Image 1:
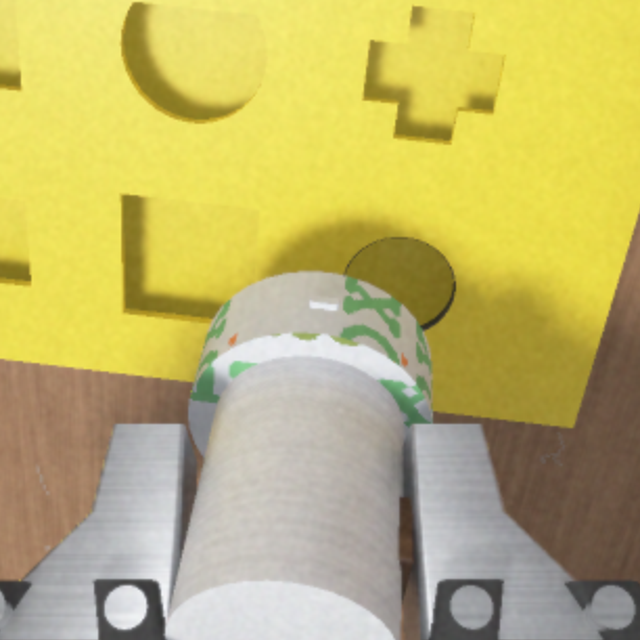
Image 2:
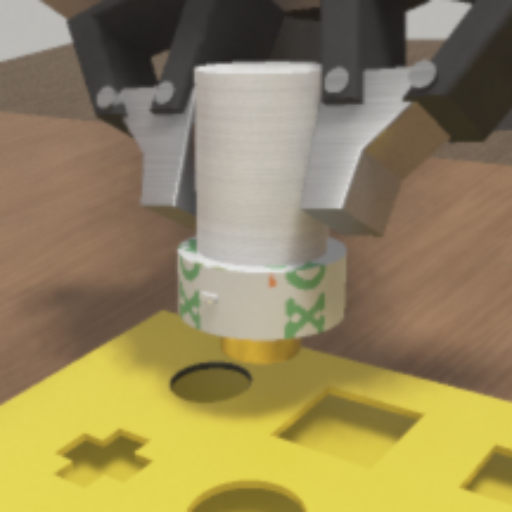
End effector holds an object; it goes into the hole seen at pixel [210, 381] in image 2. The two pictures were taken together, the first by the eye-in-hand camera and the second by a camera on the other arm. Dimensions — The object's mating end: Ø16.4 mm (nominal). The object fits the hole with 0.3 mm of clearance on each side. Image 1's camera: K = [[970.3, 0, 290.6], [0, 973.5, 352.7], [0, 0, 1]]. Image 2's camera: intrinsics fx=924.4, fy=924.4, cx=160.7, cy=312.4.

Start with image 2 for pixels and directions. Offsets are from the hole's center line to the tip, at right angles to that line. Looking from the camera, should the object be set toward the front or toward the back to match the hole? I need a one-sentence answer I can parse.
It should be set toward the back.
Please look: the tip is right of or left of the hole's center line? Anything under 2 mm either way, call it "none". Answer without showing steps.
Right
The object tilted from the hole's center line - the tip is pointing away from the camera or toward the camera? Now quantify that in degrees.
Toward, 5.7 degrees
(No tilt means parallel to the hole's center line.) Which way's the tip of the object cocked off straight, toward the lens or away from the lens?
Toward
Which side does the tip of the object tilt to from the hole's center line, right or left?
Left
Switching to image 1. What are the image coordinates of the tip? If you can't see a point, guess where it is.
(321, 328)
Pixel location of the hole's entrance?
(398, 288)
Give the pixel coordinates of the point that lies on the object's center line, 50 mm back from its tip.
(286, 613)
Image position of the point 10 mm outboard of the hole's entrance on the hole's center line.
(398, 321)
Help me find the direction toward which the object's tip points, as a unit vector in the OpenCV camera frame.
[0.10, -0.64, 0.76]
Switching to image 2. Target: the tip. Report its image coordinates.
(260, 349)
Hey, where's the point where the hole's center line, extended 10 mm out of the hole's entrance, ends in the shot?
(206, 339)
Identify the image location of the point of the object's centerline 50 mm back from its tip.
(263, 96)
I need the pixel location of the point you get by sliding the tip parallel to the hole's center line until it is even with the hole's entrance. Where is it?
(262, 387)
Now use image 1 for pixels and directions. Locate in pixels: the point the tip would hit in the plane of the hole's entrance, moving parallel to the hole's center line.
(325, 298)
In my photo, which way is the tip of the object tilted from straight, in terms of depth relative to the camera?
Toward the camera
